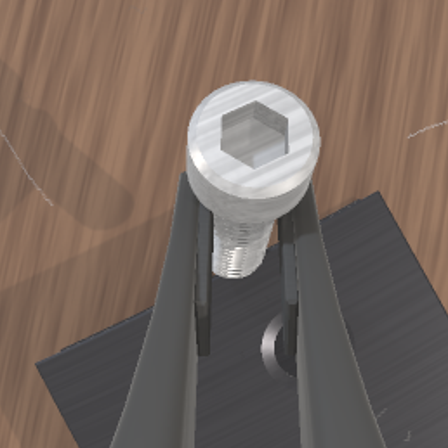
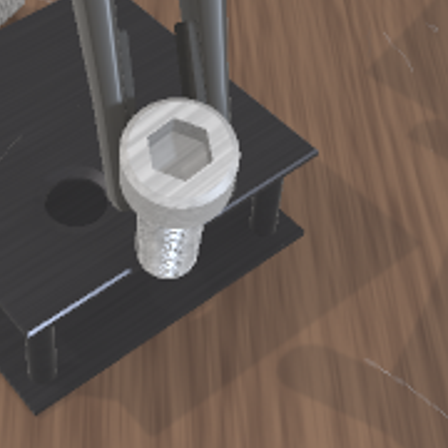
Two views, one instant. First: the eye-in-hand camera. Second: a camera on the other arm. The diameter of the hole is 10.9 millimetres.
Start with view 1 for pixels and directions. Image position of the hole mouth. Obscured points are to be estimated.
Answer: (308, 347)

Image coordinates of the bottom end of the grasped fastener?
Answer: (232, 250)

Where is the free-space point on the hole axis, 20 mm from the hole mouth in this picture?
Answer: (320, 362)

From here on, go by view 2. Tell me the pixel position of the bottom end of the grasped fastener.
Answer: (166, 250)

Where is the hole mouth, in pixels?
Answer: (76, 198)

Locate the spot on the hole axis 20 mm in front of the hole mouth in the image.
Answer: (73, 118)

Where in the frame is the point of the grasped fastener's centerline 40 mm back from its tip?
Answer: (179, 153)

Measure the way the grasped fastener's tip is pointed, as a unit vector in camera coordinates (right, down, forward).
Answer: [0.06, 0.46, 0.89]

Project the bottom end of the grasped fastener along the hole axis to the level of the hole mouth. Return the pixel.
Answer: (165, 264)

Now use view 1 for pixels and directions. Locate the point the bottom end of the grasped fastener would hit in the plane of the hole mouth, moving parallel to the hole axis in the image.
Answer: (232, 250)

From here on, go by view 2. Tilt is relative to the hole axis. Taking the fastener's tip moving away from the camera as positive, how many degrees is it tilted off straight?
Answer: 19°

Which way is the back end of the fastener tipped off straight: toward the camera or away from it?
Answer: The back end is tipped toward the camera.

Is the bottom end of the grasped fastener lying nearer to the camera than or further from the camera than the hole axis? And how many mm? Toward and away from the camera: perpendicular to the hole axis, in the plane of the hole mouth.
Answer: nearer, 13 mm

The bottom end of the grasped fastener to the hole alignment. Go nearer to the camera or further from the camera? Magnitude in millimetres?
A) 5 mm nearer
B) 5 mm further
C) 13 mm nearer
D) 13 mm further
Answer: D

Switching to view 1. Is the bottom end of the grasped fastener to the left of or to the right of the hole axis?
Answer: left

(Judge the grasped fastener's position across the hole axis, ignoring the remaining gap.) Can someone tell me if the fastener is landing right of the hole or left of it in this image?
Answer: It's landing left of it.
